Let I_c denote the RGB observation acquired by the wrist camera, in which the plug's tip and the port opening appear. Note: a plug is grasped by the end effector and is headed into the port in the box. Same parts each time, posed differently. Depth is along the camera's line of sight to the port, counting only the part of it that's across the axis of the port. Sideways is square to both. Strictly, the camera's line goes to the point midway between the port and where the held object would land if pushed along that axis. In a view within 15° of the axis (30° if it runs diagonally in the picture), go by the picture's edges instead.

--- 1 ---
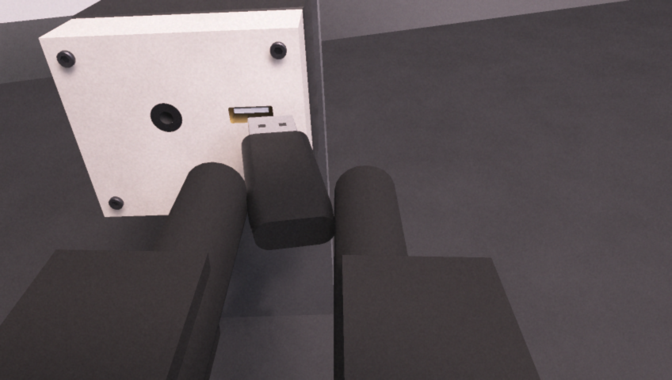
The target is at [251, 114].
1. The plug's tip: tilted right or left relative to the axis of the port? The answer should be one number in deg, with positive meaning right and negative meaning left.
-11
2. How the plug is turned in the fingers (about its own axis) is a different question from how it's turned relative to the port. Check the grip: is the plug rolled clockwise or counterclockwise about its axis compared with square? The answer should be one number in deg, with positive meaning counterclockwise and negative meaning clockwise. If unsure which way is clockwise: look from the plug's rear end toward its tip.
0
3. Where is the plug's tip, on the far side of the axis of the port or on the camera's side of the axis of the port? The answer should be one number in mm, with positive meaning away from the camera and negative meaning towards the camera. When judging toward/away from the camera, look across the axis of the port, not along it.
-2.3
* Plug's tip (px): [270, 123]
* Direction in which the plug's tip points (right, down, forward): [-0.21, -0.54, 0.82]

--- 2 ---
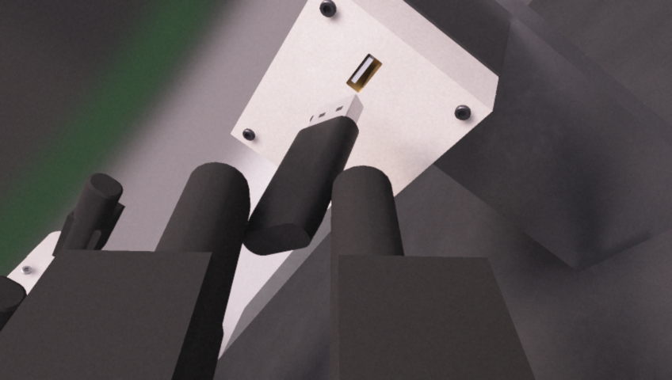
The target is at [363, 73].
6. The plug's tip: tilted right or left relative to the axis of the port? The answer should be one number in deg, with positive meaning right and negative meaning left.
-3
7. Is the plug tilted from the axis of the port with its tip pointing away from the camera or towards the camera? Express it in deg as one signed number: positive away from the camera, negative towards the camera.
2
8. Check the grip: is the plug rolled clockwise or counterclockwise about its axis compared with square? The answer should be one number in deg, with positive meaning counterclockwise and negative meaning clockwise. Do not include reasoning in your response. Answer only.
32
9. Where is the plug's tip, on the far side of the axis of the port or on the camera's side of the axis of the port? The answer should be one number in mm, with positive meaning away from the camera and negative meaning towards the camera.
2.2
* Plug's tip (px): [340, 107]
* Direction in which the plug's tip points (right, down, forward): [0.27, -0.65, 0.71]

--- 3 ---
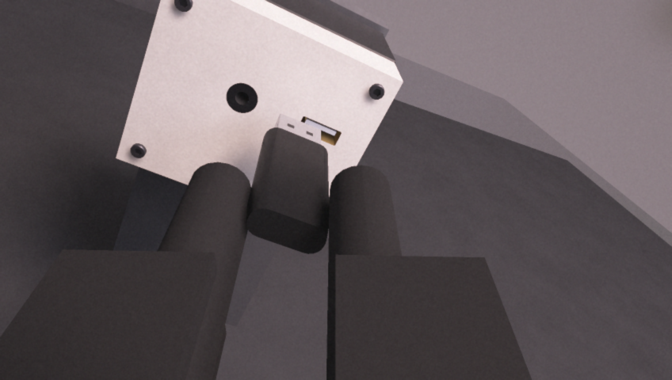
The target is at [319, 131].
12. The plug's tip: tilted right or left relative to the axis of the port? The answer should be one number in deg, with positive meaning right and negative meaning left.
0
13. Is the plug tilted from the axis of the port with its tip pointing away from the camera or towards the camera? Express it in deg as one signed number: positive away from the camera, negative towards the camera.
0
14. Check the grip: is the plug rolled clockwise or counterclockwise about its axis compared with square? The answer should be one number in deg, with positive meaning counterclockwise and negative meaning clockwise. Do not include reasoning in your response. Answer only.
-23
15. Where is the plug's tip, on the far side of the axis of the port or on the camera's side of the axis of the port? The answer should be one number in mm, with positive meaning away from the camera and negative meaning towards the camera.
-4.4
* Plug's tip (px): [297, 128]
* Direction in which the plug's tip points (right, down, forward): [-0.03, -0.51, 0.86]

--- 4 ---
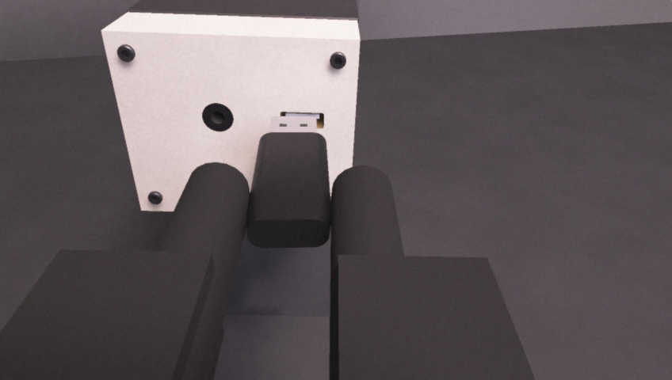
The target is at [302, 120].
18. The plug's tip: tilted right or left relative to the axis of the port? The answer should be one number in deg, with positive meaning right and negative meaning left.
-3
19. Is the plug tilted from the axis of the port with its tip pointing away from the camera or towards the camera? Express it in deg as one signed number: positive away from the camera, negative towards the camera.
1
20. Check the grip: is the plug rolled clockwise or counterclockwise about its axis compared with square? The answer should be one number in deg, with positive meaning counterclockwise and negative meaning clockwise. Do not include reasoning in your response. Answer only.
0
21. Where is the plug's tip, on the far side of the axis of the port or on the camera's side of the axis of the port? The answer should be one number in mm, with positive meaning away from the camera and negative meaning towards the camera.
-1.9
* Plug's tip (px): [294, 123]
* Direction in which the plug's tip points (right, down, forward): [-0.05, -0.54, 0.84]

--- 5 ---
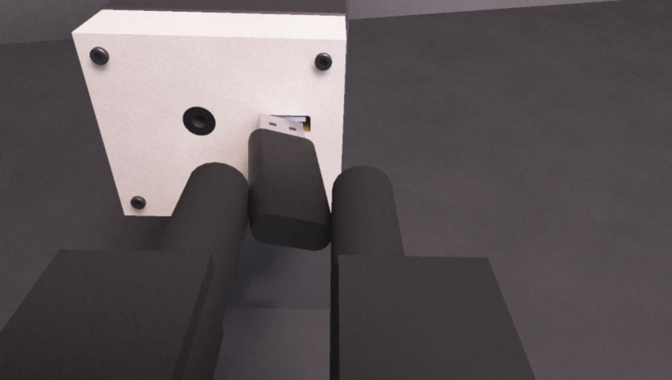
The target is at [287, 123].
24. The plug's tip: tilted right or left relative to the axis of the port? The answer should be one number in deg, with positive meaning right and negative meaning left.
-8
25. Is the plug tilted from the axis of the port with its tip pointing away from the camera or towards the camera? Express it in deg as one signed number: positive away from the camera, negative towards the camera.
5
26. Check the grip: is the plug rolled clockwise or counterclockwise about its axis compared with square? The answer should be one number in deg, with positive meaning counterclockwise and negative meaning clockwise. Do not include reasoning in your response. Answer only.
-17
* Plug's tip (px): [279, 125]
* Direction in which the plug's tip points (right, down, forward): [-0.15, -0.53, 0.83]

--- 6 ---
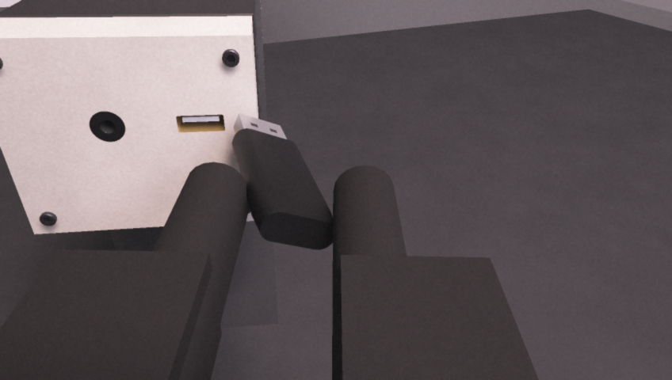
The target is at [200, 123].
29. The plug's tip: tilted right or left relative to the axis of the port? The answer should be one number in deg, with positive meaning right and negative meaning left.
-9
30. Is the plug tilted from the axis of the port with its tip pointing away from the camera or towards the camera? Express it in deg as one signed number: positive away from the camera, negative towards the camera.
2
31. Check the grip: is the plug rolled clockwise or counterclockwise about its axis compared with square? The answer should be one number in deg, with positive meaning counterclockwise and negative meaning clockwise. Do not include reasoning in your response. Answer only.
-24
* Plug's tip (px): [257, 126]
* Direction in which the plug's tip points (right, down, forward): [-0.30, -0.52, 0.80]

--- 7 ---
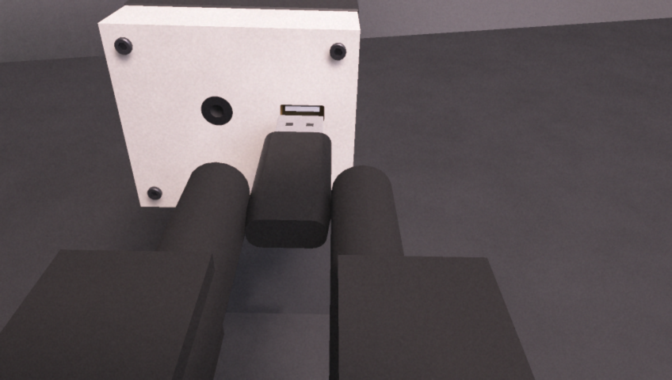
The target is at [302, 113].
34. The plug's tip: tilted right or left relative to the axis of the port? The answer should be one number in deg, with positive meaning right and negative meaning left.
0
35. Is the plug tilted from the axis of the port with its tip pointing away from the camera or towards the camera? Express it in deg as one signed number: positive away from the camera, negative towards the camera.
0
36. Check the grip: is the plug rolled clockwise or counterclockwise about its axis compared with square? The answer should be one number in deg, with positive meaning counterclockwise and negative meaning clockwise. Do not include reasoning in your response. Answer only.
0
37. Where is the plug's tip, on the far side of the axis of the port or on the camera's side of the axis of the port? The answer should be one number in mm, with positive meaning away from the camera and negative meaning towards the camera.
0.0
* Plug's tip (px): [300, 123]
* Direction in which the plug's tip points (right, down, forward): [0.00, -0.55, 0.84]

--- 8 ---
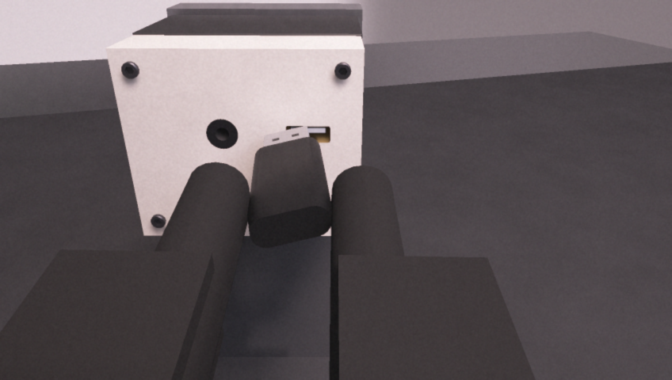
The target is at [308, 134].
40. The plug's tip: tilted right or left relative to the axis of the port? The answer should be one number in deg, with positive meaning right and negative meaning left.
-5
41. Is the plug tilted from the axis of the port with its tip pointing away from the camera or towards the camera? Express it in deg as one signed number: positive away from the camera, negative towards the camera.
2
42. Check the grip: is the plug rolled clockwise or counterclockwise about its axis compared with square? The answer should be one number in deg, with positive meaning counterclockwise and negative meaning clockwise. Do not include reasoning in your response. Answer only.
13
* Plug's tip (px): [287, 137]
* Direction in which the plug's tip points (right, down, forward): [-0.10, -0.44, 0.89]
